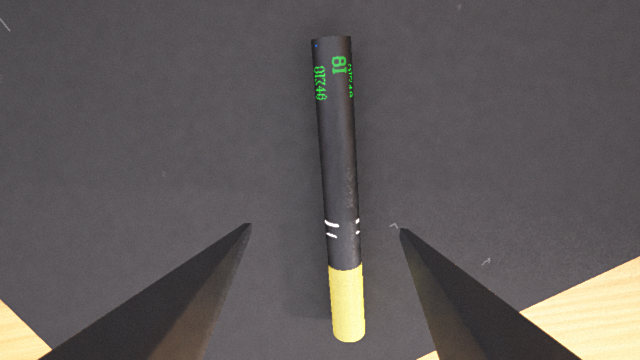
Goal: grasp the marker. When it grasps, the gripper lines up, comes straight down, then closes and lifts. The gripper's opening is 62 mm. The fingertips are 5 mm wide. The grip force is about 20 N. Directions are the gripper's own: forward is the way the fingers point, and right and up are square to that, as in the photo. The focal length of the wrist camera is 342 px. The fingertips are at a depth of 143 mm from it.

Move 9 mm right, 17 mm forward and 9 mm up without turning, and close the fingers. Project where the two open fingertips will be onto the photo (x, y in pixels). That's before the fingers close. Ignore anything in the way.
[277, 194] and [413, 198]

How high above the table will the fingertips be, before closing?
6 mm

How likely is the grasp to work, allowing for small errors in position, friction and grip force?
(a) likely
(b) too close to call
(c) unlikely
a

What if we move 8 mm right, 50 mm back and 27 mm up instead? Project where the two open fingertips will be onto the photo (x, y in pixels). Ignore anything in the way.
[235, 215] and [478, 223]
